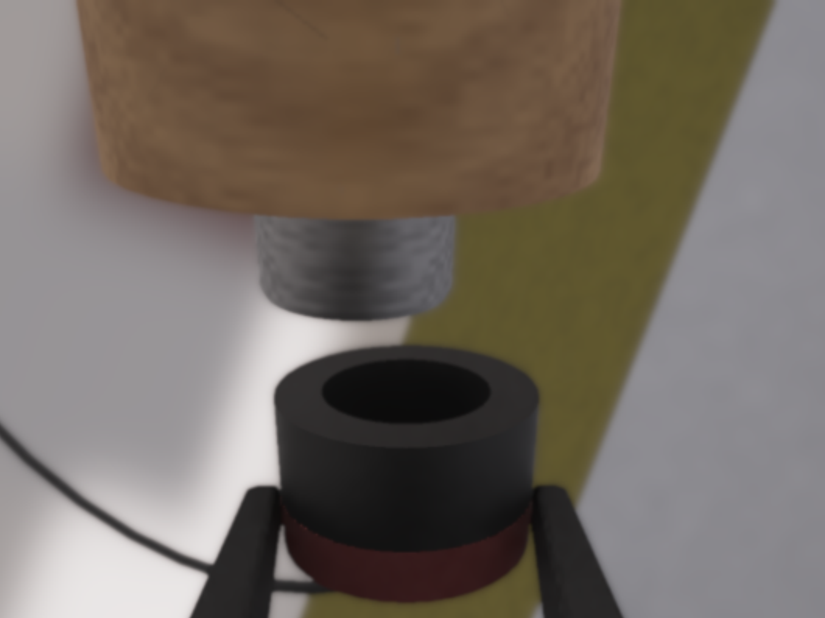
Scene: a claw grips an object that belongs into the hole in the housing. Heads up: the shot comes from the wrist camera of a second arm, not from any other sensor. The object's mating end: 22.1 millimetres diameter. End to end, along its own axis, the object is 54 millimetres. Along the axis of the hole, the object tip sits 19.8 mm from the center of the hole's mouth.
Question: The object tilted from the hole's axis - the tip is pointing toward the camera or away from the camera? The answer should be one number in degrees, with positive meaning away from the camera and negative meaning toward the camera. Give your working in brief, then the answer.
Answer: If it were straight, the object would be seen about 74° from end-on
It's seen about 71° from end-on
Its tail end leans 74 - 71 = 3° toward the camera, so its tip points away from the camera
Final answer: 3
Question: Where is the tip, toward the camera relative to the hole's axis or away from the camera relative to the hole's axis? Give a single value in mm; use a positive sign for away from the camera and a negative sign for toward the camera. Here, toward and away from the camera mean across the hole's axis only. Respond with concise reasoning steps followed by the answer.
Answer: Tip at (356,289), hole at (406,388)
Gap along the axis ≈ 19.8 mm
Pushed straight in, it lands at (360,444)
Its miss has a component of 54.7 px toward the camera
Scale that way ≈ 3.04 px/mm
Offset = 54.7 / 3.04 = 18.0 mm
Final answer: -18.0
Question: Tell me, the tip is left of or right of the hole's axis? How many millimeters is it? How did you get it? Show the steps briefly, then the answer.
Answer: Tip at (356,289), hole at (406,388)
Gap along the axis ≈ 19.8 mm
Pushed straight in, it lands at (360,444)
Its miss has a component of 46.1 px left
Scale that way ≈ 7.42 px/mm
Offset = 46.1 / 7.42 = 6.2 mm
Final answer: 6.2 mm left
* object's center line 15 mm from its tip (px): (354,153)
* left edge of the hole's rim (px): (321,389)
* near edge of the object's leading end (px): (354,322)
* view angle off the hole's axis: 67°
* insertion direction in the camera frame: [0.00, 0.89, 0.46]
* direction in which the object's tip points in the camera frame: [-0.02, 0.87, 0.50]
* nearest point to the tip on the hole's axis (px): (406,251)
